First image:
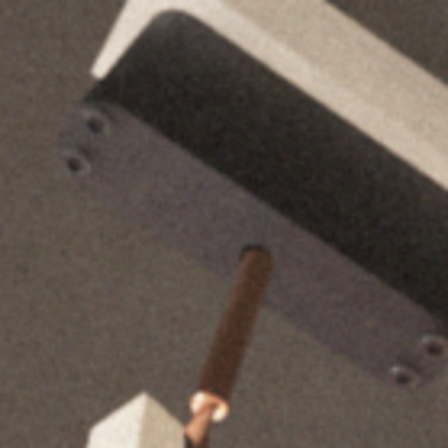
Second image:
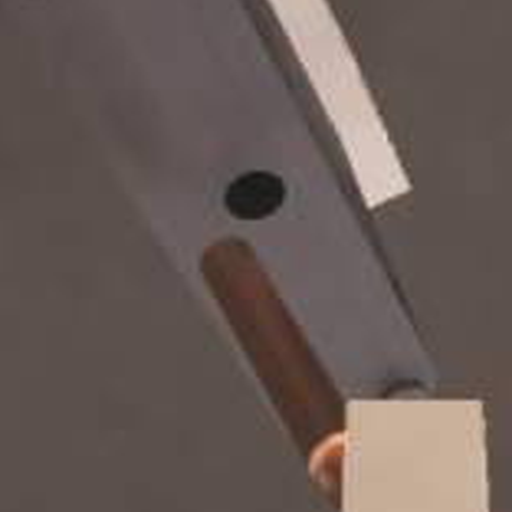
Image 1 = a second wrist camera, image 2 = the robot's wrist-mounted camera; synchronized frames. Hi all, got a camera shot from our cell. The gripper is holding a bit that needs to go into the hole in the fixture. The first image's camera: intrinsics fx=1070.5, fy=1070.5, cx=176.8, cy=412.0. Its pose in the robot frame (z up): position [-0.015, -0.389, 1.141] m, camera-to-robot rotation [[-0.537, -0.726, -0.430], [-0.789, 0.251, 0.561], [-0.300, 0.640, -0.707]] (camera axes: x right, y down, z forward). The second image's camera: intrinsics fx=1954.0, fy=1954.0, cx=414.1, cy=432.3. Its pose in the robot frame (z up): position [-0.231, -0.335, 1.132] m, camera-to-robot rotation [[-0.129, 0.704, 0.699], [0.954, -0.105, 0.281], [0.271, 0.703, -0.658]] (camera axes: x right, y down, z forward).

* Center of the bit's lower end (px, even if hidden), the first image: [259, 259]
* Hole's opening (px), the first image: [256, 259]
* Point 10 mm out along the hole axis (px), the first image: [243, 287]
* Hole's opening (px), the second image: [255, 195]
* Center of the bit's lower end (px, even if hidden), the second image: [225, 259]
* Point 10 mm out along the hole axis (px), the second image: [274, 253]
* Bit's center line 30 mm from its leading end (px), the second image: [314, 414]
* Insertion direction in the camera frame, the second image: [-0.27, -0.70, 0.66]
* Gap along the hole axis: 7 mm
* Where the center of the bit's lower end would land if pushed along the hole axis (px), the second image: [212, 219]
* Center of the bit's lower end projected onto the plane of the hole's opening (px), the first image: [268, 240]
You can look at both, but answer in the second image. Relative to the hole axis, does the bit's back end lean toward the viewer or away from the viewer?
Toward
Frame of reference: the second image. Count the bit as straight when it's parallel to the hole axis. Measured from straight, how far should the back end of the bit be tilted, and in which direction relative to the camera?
7°, away from the camera
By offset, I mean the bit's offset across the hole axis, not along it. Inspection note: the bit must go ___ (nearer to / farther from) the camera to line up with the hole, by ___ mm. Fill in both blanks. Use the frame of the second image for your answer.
Nearer to, 1 mm
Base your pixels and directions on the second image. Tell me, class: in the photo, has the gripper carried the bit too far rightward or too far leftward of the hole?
It has carried it too far leftward.
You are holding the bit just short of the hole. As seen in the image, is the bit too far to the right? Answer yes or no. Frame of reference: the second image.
No
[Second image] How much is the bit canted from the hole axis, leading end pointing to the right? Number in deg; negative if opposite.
-7
